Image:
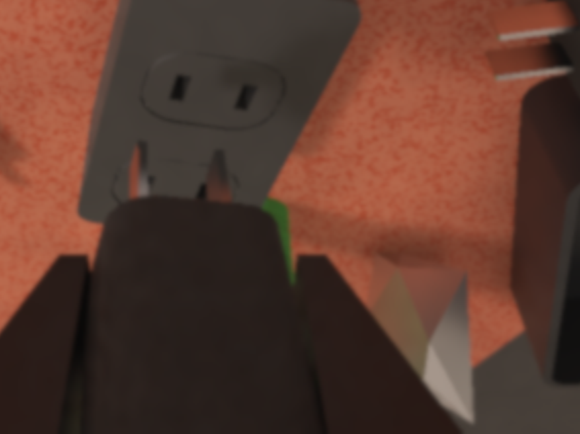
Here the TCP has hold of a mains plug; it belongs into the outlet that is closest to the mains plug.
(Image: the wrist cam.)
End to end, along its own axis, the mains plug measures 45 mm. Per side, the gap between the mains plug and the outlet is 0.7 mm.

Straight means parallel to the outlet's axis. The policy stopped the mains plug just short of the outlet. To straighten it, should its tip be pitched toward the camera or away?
Its tip should be pitched toward the camera.

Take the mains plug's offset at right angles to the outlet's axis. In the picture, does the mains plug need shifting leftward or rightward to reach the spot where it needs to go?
It needs shifting rightward.

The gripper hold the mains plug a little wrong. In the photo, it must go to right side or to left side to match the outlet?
Right side

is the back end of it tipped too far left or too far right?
right

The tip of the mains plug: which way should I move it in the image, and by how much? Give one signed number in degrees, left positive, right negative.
-5°

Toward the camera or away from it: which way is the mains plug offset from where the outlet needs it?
Toward

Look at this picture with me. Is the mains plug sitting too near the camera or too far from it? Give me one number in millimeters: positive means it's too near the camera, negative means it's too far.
+6.0 mm

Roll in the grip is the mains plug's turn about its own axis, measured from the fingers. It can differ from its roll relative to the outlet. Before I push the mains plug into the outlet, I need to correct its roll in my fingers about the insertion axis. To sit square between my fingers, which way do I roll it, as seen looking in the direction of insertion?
Counterclockwise
